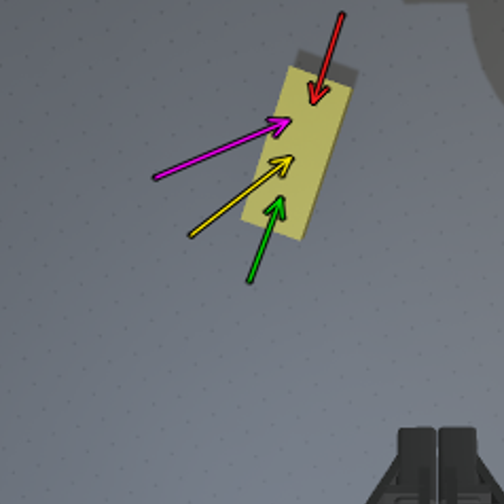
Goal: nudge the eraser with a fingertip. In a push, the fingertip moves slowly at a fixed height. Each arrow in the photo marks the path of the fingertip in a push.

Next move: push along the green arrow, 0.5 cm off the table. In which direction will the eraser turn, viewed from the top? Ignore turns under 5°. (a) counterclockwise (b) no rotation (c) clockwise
b

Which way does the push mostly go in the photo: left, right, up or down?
up

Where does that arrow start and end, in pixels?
From [249, 281] to [280, 199]
